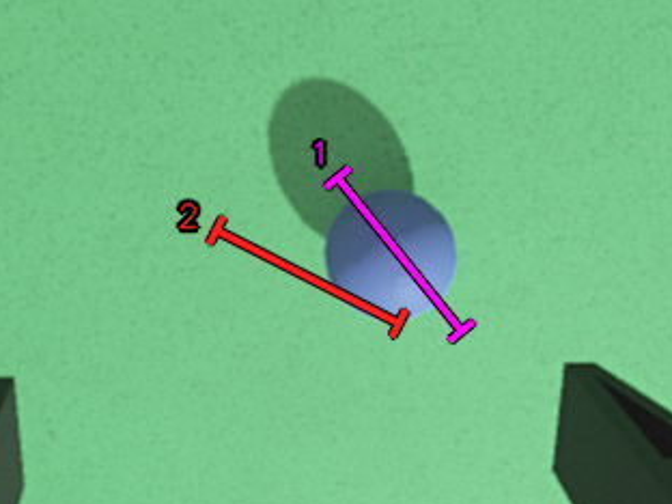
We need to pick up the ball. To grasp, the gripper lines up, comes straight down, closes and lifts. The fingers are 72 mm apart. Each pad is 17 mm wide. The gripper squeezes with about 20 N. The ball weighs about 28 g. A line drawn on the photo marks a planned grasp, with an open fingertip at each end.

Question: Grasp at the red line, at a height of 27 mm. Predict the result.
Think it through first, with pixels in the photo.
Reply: Open fingertips: (216, 230) and (398, 323)
Way in: a finger hits the ball at (417, 314).
Answer: A finger hits the ball on the way in.
